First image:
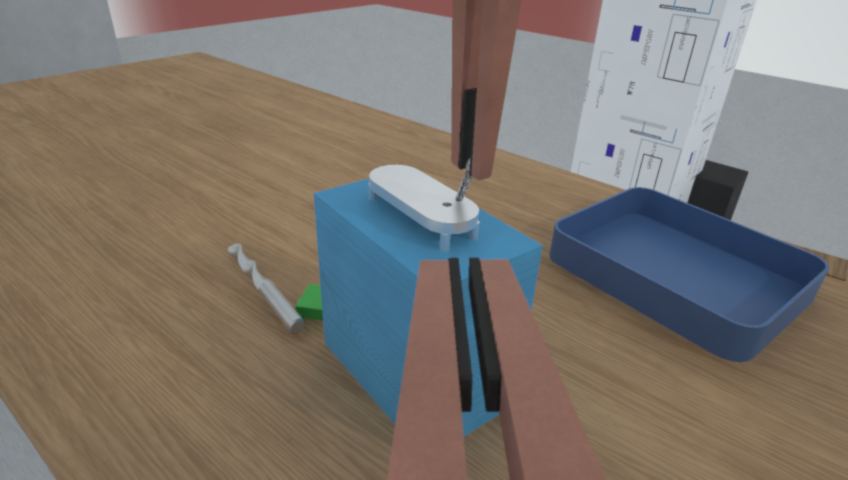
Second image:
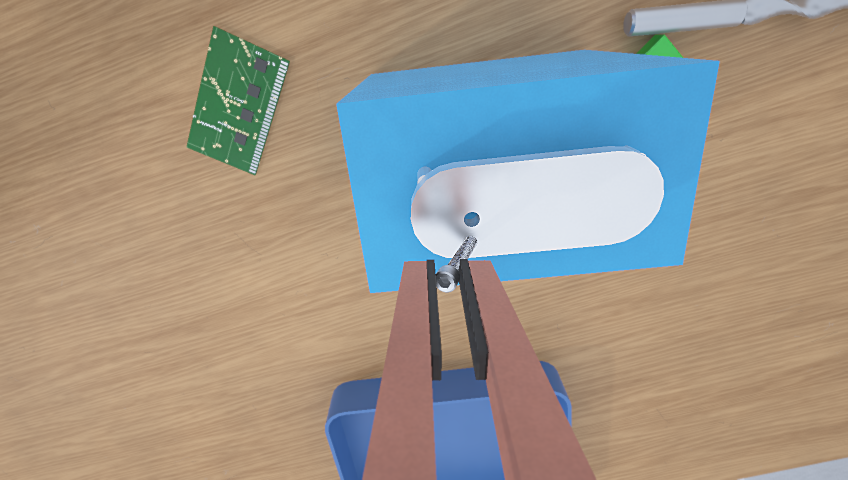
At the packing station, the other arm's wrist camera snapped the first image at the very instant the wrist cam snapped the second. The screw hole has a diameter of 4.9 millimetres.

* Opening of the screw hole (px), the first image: x=447, y=204
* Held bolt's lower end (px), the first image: x=458, y=200
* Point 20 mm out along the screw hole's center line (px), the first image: x=449, y=167
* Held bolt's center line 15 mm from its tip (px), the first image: x=467, y=178
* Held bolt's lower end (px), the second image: x=471, y=241
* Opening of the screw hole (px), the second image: x=471, y=219
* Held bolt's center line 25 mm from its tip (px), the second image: x=445, y=280
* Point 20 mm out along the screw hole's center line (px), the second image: x=480, y=248
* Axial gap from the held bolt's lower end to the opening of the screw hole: 0.08 cm
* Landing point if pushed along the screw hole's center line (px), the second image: x=471, y=240
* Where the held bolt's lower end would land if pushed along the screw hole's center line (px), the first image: x=458, y=201
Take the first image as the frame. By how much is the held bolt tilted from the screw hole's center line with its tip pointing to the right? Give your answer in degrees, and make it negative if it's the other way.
-13
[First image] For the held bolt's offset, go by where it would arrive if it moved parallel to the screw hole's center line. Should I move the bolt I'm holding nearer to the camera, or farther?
I should move it nearer.
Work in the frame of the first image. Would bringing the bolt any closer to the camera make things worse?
No
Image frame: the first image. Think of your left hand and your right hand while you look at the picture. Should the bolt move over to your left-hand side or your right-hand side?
It should move over to the left-hand side.
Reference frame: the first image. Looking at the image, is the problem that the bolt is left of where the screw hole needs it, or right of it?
It's right of it.
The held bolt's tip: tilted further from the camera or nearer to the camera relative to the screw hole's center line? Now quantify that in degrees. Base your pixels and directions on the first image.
Further, 18°
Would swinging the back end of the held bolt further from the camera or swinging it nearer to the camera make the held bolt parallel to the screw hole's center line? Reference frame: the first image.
Further
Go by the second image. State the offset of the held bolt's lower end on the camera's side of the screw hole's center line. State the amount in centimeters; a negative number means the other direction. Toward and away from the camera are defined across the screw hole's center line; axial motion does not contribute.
-0.66
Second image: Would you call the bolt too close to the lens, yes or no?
No
